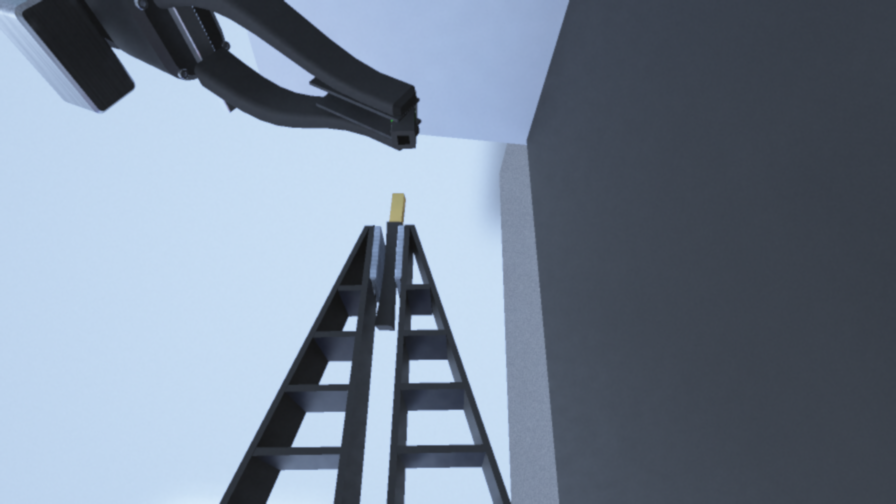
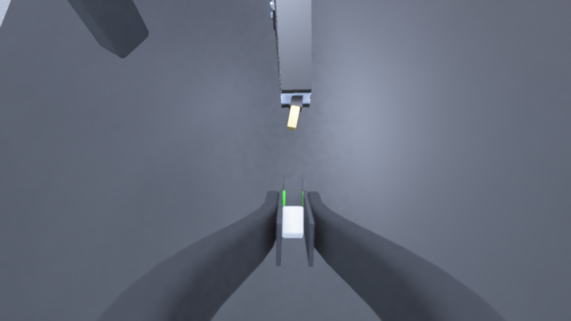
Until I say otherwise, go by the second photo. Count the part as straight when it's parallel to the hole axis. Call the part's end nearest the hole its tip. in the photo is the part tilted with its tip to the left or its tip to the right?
left
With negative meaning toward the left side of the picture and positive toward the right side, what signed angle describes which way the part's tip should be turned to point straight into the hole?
+9°
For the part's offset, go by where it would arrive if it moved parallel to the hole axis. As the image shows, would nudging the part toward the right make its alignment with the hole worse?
No
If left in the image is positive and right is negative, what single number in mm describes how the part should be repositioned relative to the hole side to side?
-1 mm
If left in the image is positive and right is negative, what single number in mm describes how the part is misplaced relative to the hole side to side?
+1 mm
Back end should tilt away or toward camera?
away
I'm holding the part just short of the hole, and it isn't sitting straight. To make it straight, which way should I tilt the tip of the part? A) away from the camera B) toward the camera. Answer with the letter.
B
